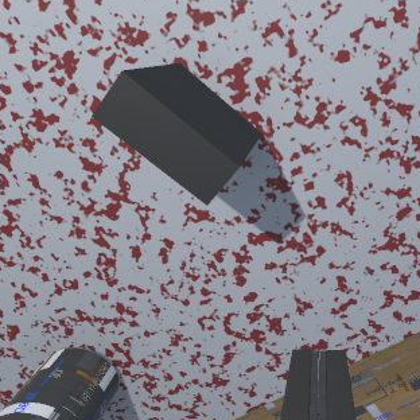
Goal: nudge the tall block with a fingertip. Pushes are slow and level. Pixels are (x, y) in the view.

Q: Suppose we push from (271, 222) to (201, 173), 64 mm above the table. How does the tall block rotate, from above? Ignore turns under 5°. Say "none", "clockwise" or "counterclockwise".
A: clockwise

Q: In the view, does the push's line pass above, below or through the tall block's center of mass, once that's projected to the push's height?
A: Below it

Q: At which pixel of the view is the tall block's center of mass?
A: (192, 126)

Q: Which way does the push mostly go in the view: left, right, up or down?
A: left
